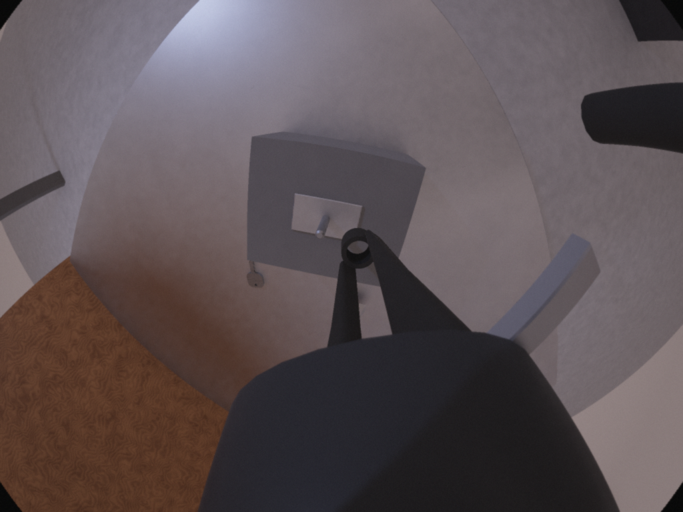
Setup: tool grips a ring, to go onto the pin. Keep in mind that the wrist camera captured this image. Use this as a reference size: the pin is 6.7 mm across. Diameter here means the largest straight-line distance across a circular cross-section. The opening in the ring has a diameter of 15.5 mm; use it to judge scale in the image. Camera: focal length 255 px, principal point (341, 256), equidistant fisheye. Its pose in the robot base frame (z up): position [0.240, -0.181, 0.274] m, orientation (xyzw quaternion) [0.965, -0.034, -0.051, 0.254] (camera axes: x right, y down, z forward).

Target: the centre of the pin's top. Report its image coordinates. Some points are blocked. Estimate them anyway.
(319, 235)
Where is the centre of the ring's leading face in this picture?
(357, 242)
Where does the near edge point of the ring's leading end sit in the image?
(360, 227)
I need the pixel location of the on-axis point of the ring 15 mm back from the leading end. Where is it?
(358, 251)
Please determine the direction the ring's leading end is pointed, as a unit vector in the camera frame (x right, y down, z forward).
[0.00, -0.39, 0.92]
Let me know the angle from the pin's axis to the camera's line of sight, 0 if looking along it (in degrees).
27°
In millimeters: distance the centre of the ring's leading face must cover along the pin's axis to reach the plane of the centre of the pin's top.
2.6 mm
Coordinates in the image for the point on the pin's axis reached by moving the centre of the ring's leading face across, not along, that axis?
(319, 237)
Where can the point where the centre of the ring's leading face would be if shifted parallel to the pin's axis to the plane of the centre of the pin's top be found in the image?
(357, 241)
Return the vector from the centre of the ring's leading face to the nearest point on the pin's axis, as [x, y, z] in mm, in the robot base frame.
[-25.5, 5.7, 0.0]
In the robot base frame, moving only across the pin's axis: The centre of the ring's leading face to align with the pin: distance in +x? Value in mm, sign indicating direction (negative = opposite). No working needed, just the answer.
-25.5
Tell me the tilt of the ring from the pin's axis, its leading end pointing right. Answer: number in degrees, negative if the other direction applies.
-3
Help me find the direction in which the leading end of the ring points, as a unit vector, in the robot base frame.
[-0.09, -0.10, -0.99]
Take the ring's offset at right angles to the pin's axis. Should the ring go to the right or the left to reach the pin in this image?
The left
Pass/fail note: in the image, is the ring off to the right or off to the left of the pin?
Off to the right
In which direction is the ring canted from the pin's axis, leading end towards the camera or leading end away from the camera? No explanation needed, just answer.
away
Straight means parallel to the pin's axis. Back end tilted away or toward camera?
toward
